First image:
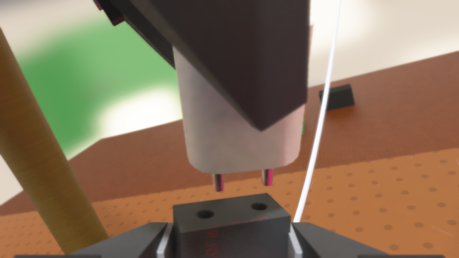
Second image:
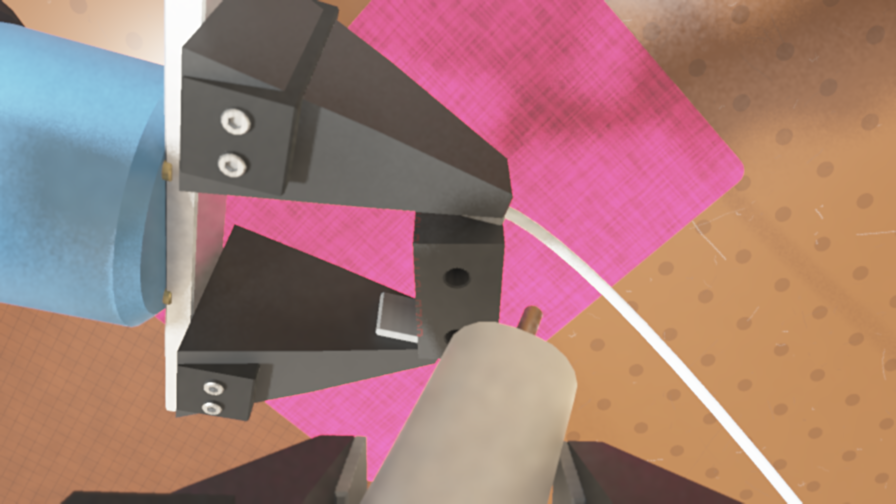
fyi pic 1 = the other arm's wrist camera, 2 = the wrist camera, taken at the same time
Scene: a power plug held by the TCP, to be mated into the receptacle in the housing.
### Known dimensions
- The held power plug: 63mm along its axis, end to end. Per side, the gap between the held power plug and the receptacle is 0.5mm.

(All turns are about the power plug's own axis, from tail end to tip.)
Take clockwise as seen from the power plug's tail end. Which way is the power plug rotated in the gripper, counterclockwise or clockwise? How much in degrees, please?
12 deg clockwise

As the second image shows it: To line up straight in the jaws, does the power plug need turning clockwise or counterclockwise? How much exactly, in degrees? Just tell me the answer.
12 deg counterclockwise

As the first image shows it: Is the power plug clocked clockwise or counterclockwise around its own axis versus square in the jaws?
clockwise
